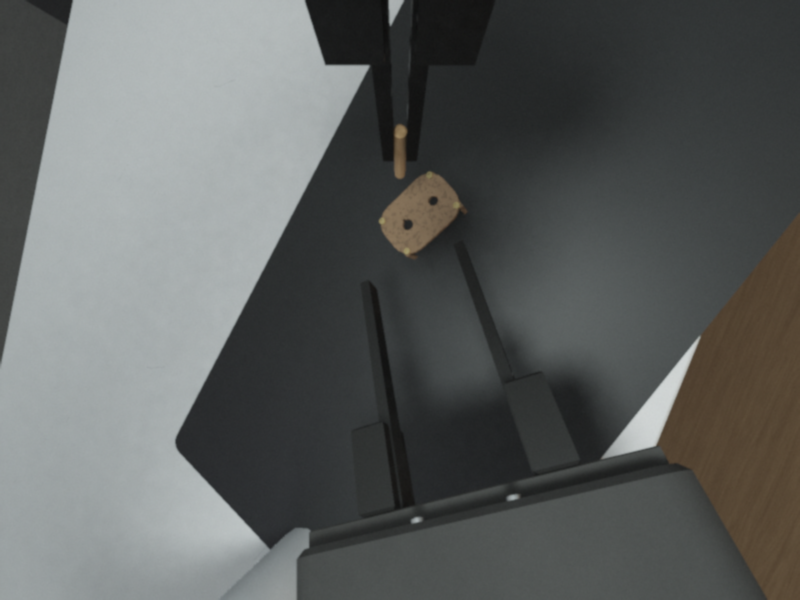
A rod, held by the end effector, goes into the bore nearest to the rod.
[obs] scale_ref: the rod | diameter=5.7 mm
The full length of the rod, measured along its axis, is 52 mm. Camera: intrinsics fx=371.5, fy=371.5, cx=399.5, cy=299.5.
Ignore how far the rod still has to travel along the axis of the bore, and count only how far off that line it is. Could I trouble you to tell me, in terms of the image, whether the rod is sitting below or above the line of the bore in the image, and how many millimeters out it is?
Below, 3.4 mm

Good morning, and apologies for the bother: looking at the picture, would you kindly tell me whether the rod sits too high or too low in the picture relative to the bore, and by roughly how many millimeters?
Too low, by 3.4 mm

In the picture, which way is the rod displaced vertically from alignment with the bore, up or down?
Down

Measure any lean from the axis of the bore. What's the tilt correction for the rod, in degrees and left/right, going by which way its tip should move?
20° right

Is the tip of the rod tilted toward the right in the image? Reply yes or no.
no
